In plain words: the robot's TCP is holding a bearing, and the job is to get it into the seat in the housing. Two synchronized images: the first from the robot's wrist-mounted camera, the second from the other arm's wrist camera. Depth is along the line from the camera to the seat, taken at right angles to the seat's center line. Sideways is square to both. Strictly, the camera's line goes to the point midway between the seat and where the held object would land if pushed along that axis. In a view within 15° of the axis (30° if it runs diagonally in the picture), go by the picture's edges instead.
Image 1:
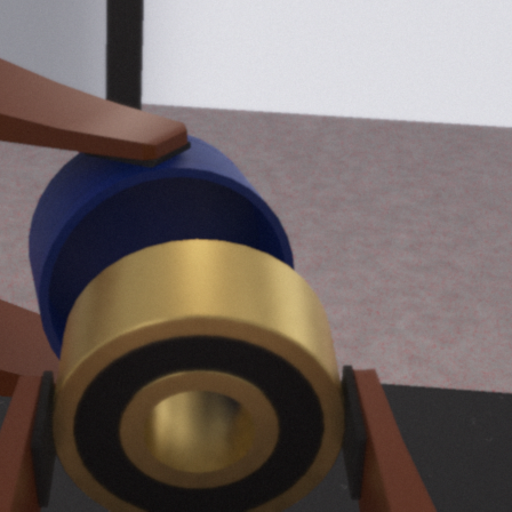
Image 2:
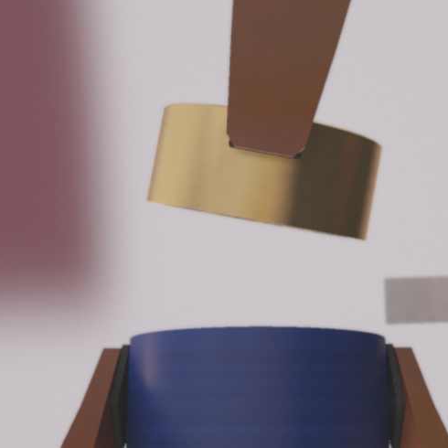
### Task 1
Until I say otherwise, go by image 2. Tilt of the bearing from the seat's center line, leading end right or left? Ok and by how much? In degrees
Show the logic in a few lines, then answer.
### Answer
Leading end at (256, 221)
10 mm back along its center line: (265, 171)
If it were straight, that would be at (256, 172)
The difference has a component of 9.0 px right
At about 5.06 px/mm, that's 9.0 / 5.06 = 1.8 mm
Its rear end leans asin(1.8 / 10) = 10° that way, so its leading end points left
Answer: left, 10°
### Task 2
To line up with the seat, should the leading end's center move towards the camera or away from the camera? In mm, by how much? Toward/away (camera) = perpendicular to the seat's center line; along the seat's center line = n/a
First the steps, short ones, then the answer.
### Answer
Image 2: leading end at (256, 221), seat at (258, 340)
Image 1: leading end at (198, 350), seat at (170, 291)
Let g be the gap along the axis, d the offset away from image 2's camera, and s the offset to the right in image 2
s ≈ -0.3 mm
In image 2 it looks 22.9 mm out along the axis: 1.0 g - 0.09 d = 22.9
In image 1 it looks -0.1 mm across the axis (right is positive): 0.94 d - 0.35 s = -0.1
Solving: g = 22.9 mm, d = -0.2 mm
Answer: away, 0.2 mm
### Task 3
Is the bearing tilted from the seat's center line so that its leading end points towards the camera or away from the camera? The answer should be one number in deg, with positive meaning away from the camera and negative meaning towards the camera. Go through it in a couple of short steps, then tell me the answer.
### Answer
Leading end at (256, 221)
10 mm back along its center line: (265, 171)
If it were straight, that would be at (256, 172)
The difference has a component of 3.3 px towards the camera
At about 1.5 px/mm, that's 3.3 / 1.5 = 2.2 mm
Its rear end leans asin(2.2 / 10) = 13° that way, so its leading end points away from the camera
Answer: 13
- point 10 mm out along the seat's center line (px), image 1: (182, 316)
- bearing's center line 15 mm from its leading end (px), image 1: (199, 416)
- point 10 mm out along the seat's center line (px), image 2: (258, 287)
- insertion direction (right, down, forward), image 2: [0.00, 0.97, -0.26]
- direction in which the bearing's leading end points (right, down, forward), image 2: [-0.18, 0.98, -0.04]
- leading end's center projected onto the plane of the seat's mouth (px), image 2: (256, 340)
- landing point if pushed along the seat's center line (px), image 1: (169, 289)
